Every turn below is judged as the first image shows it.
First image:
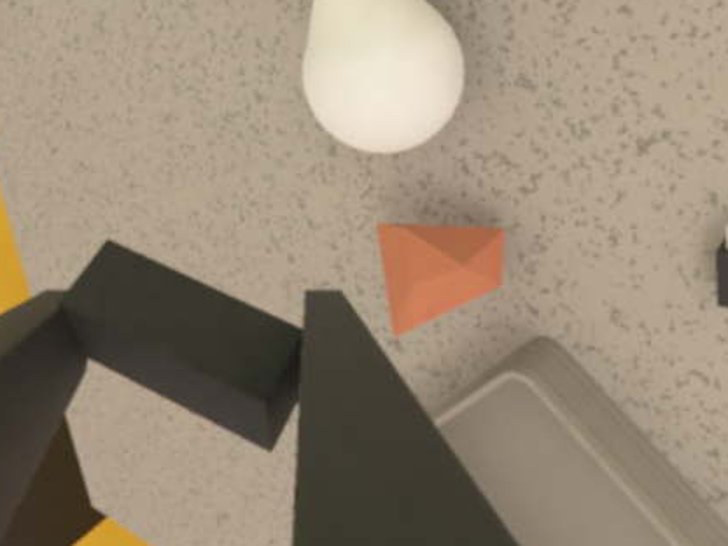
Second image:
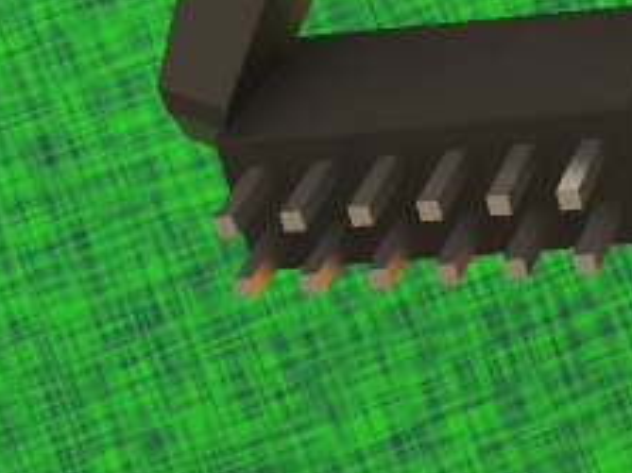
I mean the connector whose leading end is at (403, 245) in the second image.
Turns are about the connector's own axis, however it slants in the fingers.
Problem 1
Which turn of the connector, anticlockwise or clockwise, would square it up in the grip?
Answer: Anticlockwise
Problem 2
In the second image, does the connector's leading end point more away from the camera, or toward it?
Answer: Toward
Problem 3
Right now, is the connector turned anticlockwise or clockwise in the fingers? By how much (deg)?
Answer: Clockwise, 26°
